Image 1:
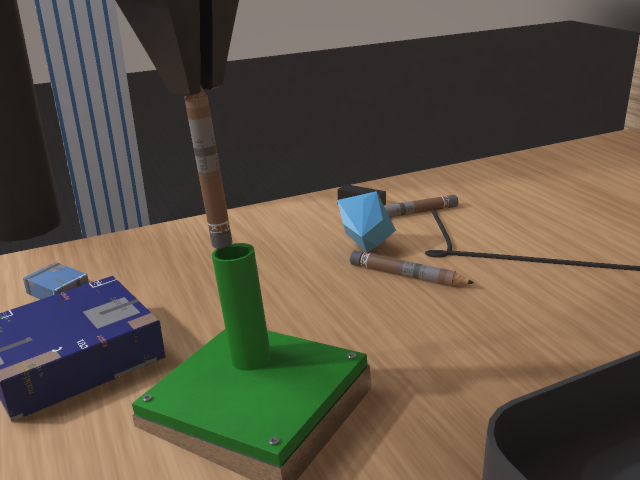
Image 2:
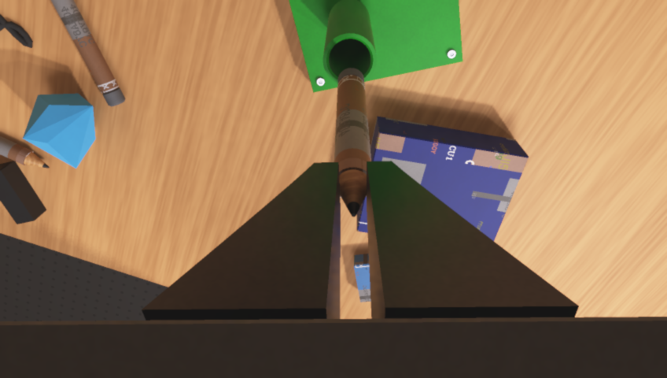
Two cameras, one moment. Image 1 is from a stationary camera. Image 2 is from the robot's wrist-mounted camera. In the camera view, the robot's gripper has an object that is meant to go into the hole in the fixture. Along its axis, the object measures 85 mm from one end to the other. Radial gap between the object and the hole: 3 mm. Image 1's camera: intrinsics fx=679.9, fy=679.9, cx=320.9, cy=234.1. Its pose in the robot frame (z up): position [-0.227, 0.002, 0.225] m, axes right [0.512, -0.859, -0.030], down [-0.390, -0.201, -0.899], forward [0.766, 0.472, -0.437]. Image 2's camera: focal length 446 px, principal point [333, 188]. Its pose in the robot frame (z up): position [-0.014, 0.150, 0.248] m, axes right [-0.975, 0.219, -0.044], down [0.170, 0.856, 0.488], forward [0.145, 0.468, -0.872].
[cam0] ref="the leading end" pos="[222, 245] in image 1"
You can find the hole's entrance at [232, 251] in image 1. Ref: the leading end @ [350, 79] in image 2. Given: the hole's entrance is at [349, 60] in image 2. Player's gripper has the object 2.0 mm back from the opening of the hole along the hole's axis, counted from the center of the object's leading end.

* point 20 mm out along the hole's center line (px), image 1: [226, 212]
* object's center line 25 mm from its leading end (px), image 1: [213, 196]
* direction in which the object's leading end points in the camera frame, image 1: [0.10, 0.91, 0.39]
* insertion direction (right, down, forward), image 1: [0.10, 0.91, 0.39]
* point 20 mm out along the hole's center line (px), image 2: [350, 79]
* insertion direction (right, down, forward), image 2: [0.03, -0.56, 0.83]
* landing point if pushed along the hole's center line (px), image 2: [350, 78]
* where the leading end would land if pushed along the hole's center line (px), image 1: [223, 249]

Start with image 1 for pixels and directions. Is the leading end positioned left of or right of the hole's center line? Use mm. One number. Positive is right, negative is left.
-4.3

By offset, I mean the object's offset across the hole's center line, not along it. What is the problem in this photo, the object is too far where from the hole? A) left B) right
A

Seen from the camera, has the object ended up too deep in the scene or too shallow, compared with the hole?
Too deep

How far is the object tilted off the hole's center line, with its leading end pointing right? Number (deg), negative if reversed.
0
